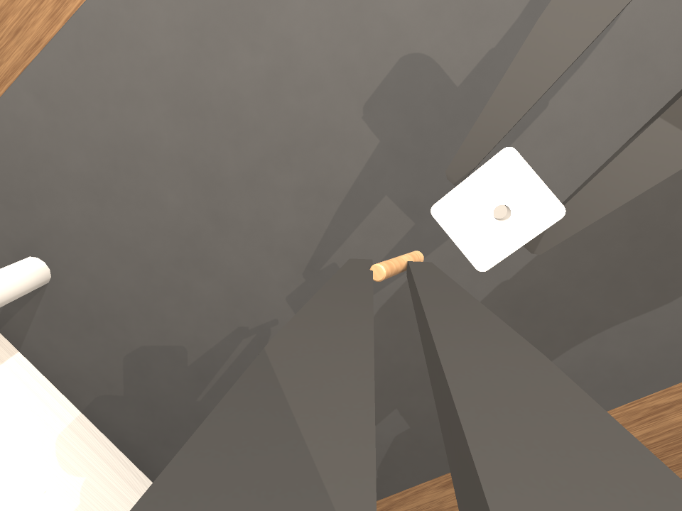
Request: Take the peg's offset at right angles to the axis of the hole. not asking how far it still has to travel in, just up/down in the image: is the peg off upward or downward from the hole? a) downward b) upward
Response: a
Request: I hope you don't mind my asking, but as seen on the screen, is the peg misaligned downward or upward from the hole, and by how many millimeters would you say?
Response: Downward, 17.2 mm
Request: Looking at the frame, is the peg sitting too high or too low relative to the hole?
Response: Too low
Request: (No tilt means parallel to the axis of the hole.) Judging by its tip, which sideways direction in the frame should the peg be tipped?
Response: Left
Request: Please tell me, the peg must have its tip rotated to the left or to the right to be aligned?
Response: To the left.
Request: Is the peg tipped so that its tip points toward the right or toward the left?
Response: Its tip points toward the right.
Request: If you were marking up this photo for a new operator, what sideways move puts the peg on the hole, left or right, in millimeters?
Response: Right, 29.7 mm
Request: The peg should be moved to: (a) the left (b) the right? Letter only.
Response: b
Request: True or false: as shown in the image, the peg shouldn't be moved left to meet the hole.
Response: True
